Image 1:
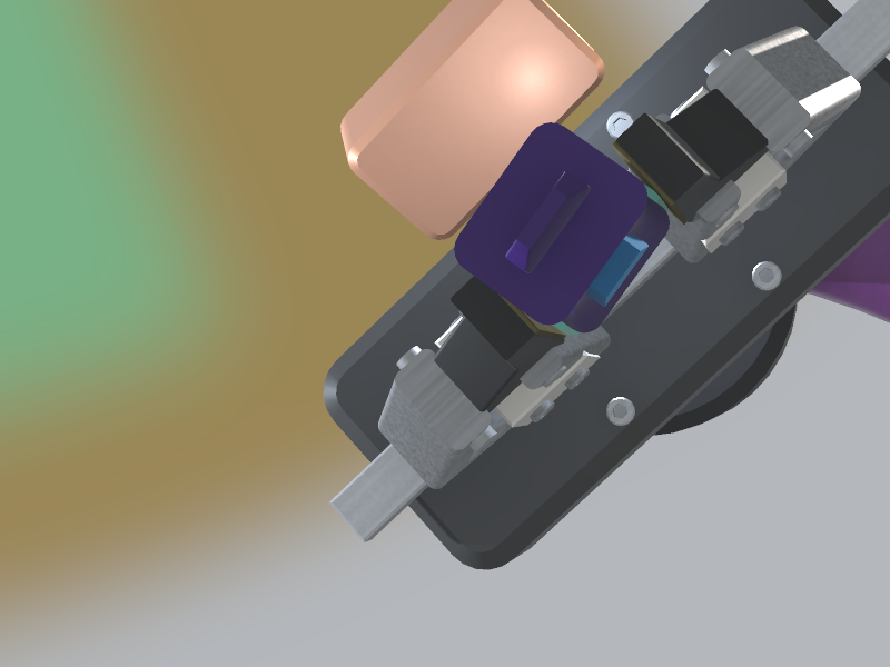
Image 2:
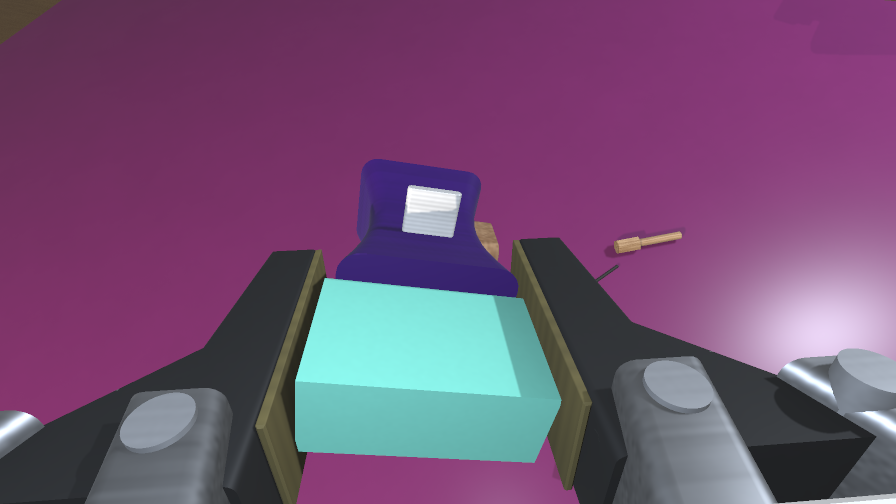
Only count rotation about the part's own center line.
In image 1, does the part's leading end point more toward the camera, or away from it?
Toward

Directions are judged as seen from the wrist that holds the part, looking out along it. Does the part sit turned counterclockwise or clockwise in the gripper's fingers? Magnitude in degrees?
Clockwise, 11°
